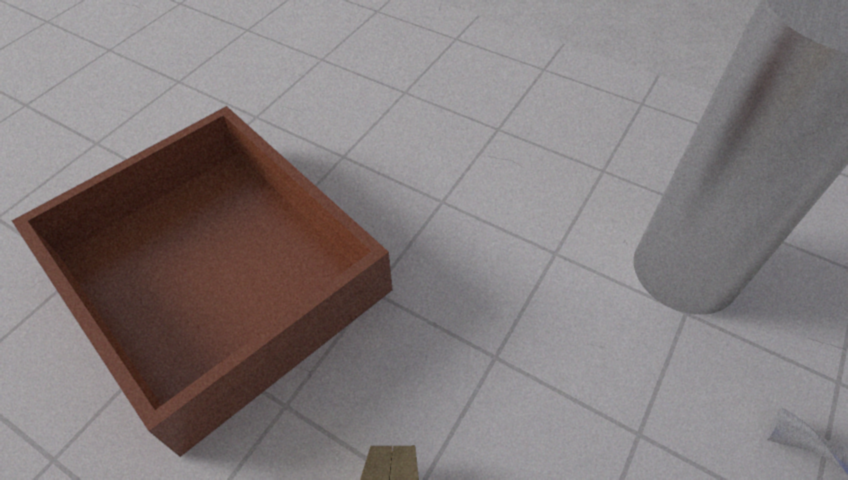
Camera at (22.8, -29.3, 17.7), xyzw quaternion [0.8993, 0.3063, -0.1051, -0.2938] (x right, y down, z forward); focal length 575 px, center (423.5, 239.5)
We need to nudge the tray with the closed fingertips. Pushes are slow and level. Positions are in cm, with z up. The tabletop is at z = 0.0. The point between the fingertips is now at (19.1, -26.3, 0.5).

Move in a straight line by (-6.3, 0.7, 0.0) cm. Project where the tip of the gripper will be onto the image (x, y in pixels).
(261, 326)

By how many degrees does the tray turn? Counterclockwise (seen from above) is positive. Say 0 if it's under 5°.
0

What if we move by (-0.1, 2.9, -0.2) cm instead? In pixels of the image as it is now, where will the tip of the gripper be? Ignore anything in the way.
(450, 390)
